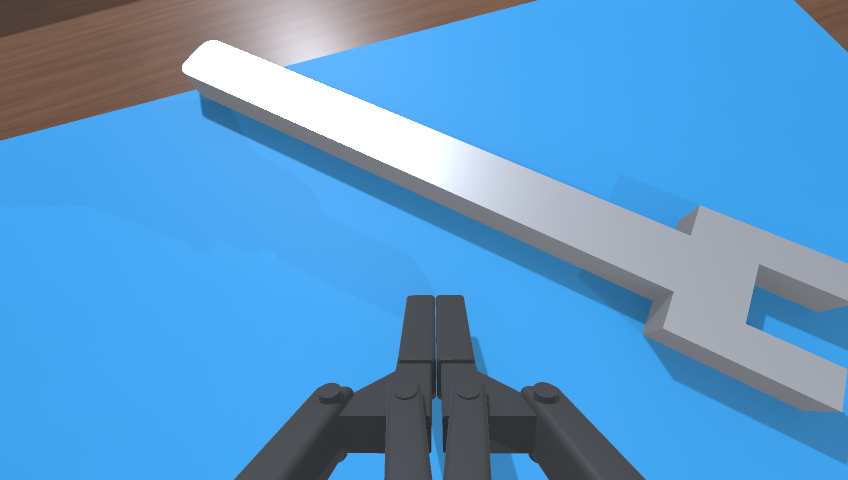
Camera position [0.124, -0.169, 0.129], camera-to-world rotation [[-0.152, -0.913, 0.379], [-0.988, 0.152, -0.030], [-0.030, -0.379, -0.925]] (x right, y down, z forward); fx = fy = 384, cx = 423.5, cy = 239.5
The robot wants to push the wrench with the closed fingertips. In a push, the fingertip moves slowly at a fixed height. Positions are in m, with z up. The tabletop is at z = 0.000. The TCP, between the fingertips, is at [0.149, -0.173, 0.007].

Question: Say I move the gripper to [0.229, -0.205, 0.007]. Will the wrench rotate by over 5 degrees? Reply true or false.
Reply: true
